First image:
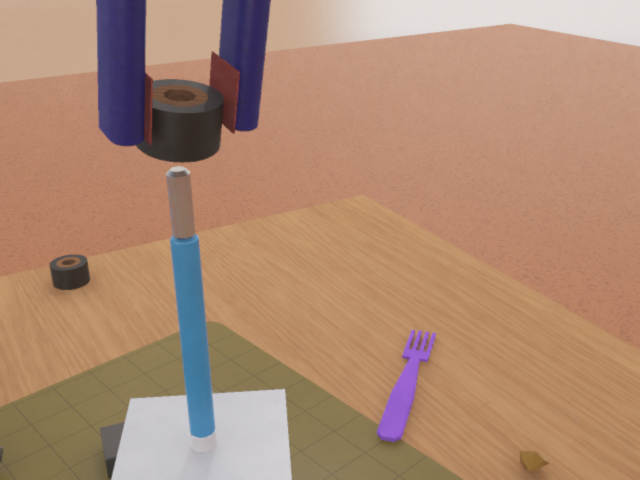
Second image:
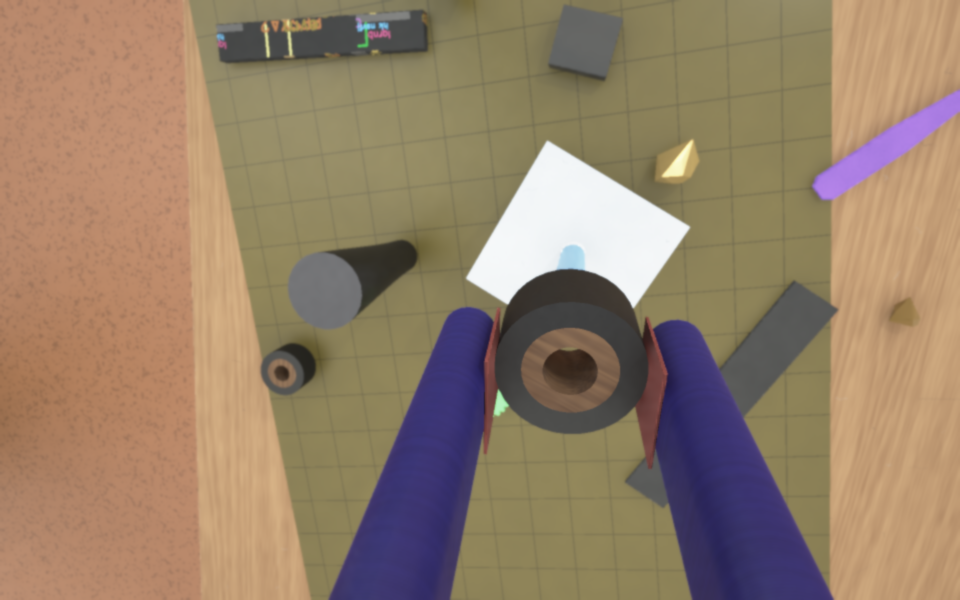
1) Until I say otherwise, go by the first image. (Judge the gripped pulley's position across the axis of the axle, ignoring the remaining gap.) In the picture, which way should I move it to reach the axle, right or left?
left

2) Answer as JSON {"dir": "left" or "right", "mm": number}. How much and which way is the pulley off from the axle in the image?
{"dir": "right", "mm": 0.9}

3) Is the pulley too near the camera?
No

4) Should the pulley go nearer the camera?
Yes

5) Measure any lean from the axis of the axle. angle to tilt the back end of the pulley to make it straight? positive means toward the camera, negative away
-9°

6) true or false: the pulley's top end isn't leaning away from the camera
true

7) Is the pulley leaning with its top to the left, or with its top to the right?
Top to the right
